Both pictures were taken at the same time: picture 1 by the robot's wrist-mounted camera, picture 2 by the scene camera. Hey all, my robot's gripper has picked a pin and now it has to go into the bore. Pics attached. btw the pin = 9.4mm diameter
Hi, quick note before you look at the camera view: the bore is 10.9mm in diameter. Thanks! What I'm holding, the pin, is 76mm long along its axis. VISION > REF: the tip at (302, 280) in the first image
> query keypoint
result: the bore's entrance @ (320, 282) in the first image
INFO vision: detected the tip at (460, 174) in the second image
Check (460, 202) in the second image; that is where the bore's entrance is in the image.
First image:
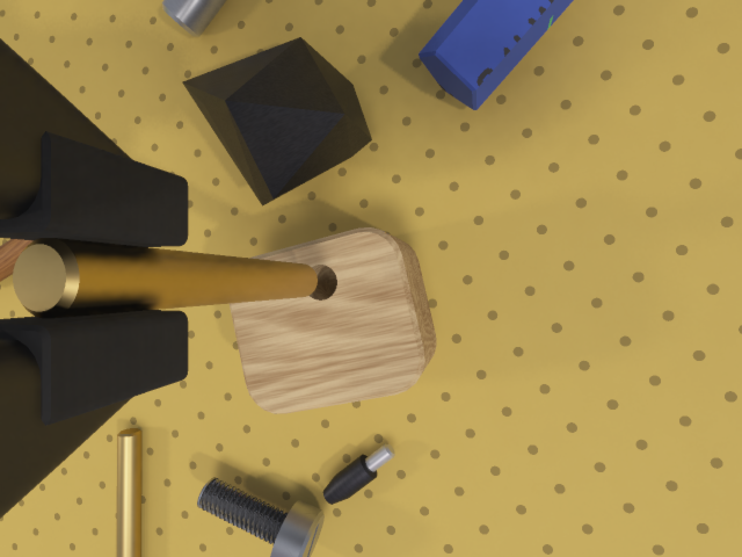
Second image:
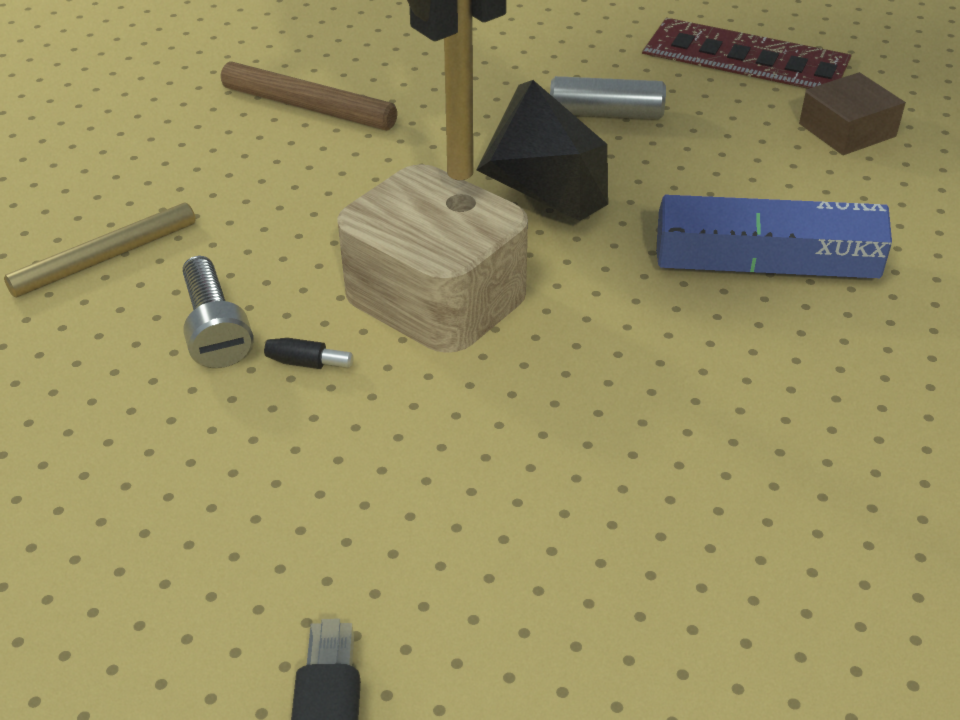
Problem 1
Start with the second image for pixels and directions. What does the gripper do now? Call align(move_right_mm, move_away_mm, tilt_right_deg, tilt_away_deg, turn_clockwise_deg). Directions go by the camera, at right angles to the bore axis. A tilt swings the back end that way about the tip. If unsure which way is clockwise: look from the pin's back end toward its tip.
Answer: align(0.0, -1.0, 0, 0, 0)
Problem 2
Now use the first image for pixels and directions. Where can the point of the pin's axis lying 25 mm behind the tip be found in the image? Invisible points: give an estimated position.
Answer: (259, 280)
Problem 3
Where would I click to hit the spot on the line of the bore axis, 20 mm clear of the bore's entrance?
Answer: (293, 282)
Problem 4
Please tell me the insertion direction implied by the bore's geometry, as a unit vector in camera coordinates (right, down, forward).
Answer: [0.24, 0.00, 0.97]
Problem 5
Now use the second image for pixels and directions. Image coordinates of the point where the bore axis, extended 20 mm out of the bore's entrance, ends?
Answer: (459, 156)
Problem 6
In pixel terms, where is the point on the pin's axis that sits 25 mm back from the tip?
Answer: (459, 113)
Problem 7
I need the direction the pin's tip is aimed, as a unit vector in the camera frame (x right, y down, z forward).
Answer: [0.00, 0.72, 0.69]
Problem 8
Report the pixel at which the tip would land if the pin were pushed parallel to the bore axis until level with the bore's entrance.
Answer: (460, 201)
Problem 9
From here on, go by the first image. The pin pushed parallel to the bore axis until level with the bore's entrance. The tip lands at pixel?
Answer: (317, 280)
